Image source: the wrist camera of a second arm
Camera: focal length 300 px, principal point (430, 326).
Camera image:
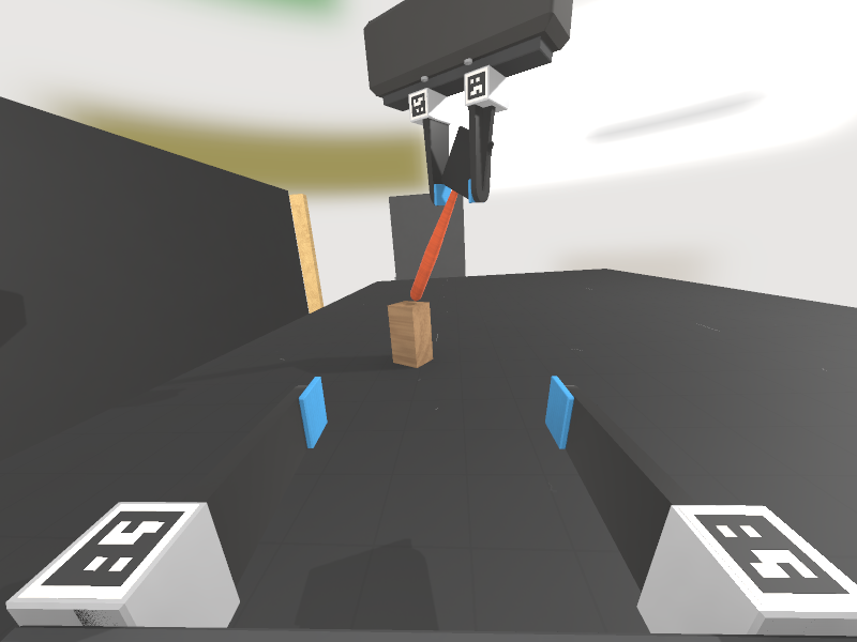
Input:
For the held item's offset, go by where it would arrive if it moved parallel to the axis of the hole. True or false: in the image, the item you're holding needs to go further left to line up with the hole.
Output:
True

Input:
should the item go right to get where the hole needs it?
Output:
no

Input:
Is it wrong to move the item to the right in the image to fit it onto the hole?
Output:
Yes

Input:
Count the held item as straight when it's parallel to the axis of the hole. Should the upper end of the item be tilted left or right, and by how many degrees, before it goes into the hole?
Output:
Left, 20.5 degrees

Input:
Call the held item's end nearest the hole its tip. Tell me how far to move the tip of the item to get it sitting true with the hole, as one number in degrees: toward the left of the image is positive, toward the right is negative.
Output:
-20.5°

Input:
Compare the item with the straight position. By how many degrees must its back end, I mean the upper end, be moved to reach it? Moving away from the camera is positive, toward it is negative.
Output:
+27.1°
